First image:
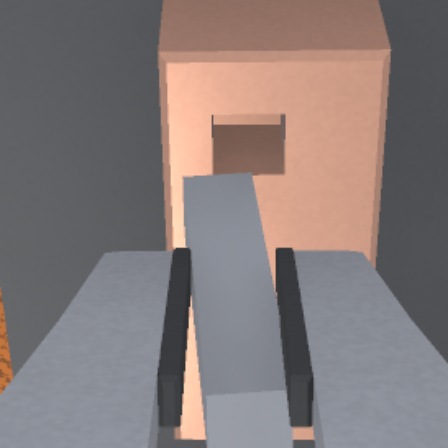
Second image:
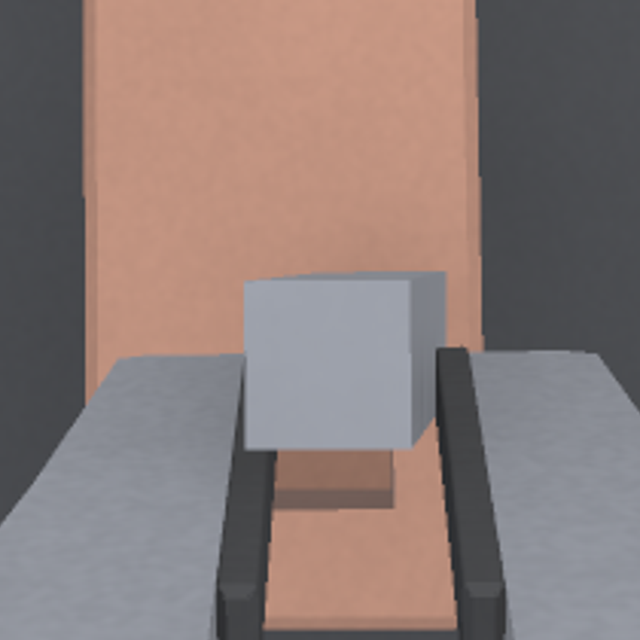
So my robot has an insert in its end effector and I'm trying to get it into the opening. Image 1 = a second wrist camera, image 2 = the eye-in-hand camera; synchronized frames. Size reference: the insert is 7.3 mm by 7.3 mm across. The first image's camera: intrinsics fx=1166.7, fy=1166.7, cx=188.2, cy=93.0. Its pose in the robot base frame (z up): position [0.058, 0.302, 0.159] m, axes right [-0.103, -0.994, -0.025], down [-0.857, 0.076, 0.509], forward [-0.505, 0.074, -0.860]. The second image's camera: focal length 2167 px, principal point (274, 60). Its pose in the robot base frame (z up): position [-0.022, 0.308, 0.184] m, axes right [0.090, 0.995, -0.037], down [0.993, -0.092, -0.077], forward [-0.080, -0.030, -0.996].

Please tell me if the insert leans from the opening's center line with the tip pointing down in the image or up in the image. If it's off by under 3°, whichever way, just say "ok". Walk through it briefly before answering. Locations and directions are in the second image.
Tip at (383, 334)
30 mm back along its center line: (330, 362)
If it were straight, that would be at (392, 368)
The difference has a component of 5.4 px up in the image
At about 22.75 px/mm, that's 5.4 / 22.75 = 0.2 mm
Its back end leans asin(0.2 / 30) = 0° that way
=> ok
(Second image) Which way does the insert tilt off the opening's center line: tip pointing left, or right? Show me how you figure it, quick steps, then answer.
Tip at (383, 334)
30 mm back along its center line: (330, 362)
If it were straight, that would be at (392, 368)
The difference has a component of 62.5 px left
At about 22.6 px/mm, that's 62.5 / 22.6 = 2.8 mm
Its back end leans asin(2.8 / 30) = 5° that way, so its tip points right
=> right
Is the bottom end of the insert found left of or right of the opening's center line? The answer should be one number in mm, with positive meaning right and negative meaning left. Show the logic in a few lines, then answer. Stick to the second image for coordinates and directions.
Tip at (383, 334), opening at (328, 443)
Gap along the axis ≈ 1.4 mm
Pushed straight in, it lands at (383, 333)
Its miss has a component of 55.8 px right
Scale that way ≈ 17.07 px/mm
Offset = 55.8 / 17.07 = 3.3 mm
=> 3.3
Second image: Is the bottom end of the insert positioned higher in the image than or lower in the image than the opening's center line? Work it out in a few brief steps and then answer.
Tip at (383, 334), opening at (328, 443)
Gap along the axis ≈ 1.4 mm
Pushed straight in, it lands at (383, 333)
Its miss has a component of 110.0 px up in the image
Scale that way ≈ 17.21 px/mm
Offset = 110.0 / 17.21 = 6.4 mm
=> higher
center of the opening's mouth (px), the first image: (248, 145)
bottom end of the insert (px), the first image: (217, 202)
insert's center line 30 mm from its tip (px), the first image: (248, 412)
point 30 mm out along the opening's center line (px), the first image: (255, 342)
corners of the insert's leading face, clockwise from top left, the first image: (182, 176), (251, 172), (251, 227), (184, 231)
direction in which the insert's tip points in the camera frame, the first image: [-0.07, -0.51, 0.86]
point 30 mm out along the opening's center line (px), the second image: (319, 510)
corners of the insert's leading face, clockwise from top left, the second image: (320, 272), (445, 271), (448, 398), (322, 398)
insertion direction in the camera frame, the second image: [0.04, 0.08, 1.00]
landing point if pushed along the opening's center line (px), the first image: (217, 194)
